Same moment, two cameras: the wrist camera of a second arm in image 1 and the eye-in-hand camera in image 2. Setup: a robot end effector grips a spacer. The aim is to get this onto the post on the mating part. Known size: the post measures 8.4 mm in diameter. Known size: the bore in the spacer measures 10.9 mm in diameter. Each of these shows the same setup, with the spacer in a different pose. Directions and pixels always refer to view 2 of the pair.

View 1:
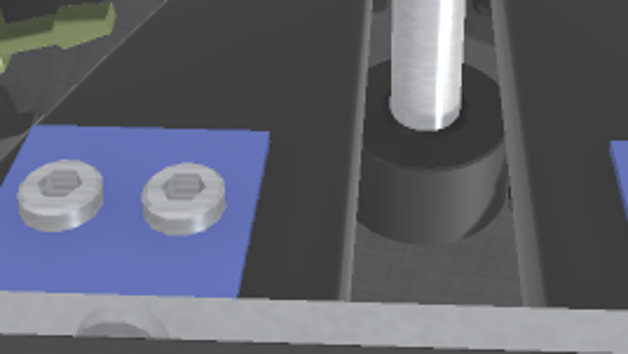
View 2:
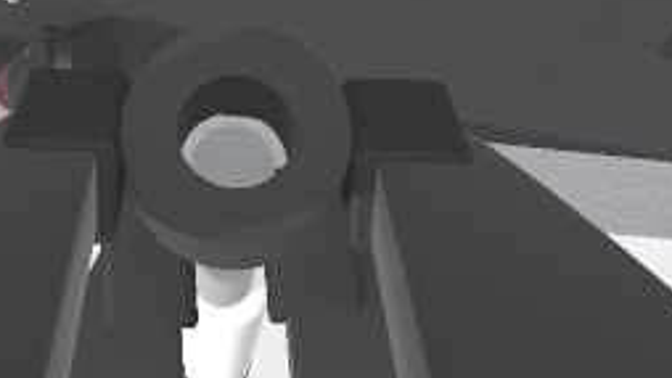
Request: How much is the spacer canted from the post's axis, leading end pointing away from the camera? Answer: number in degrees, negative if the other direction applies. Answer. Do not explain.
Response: 0

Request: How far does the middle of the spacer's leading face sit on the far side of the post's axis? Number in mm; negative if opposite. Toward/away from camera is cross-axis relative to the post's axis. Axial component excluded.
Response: 0
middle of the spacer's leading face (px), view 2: (233, 164)

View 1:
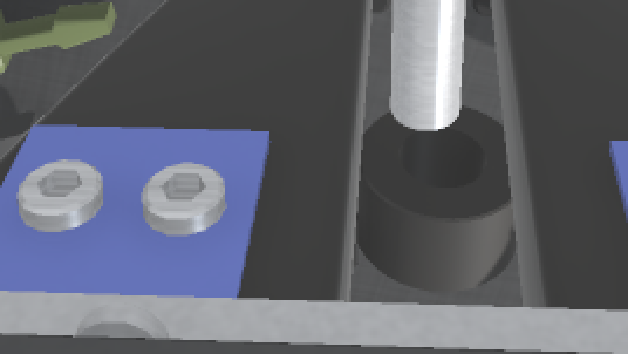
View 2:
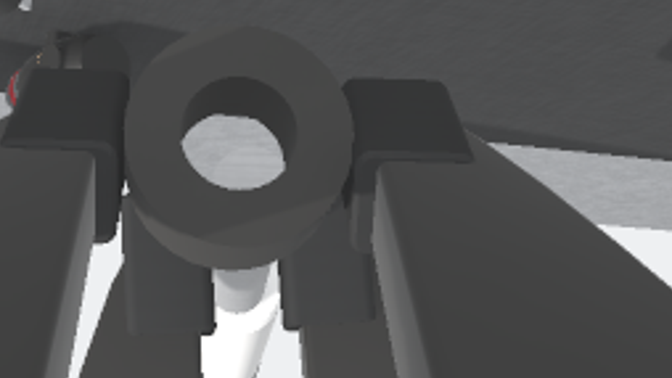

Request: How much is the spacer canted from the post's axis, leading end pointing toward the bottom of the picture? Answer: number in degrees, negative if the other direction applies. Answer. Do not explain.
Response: 0

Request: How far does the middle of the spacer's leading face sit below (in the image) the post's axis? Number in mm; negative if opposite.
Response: 0
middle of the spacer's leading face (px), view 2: (230, 164)

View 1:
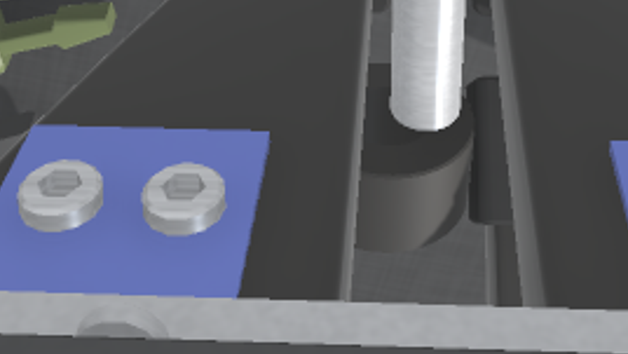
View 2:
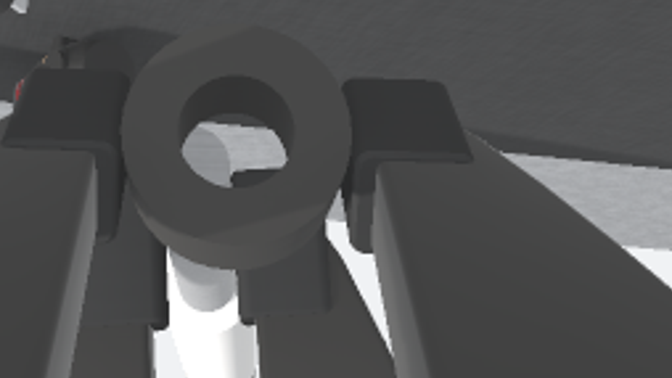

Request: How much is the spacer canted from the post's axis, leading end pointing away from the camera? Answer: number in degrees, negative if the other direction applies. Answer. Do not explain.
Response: 1

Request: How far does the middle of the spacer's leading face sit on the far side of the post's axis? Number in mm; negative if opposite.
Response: -1
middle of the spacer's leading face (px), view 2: (233, 164)

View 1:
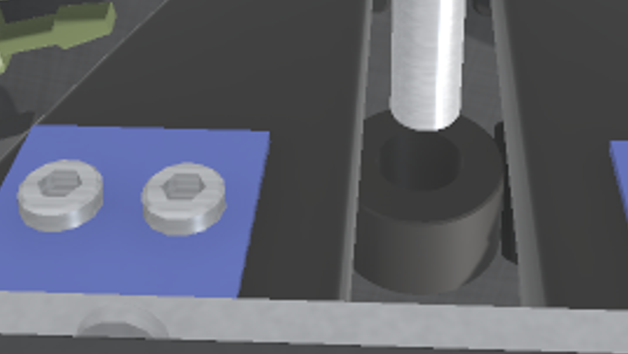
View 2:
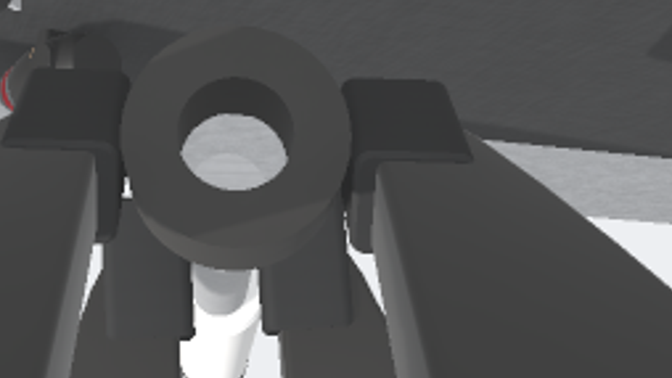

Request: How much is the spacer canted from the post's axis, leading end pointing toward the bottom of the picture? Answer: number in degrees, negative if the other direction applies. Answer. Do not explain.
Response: 0

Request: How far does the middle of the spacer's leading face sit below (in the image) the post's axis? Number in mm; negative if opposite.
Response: -1
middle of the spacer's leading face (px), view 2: (233, 164)

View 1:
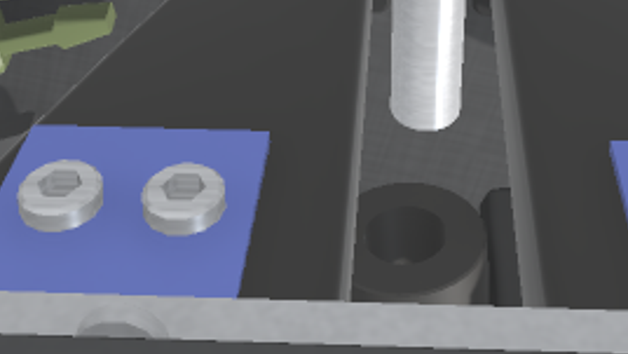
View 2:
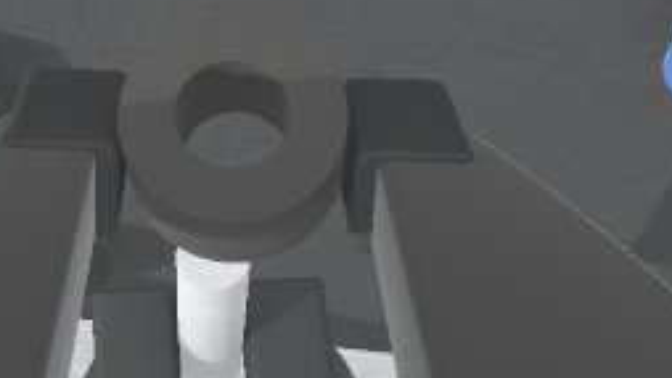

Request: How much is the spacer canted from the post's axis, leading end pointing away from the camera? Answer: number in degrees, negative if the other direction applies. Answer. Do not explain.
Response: 5

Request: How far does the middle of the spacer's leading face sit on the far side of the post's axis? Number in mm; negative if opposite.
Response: 1
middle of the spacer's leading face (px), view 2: (235, 161)
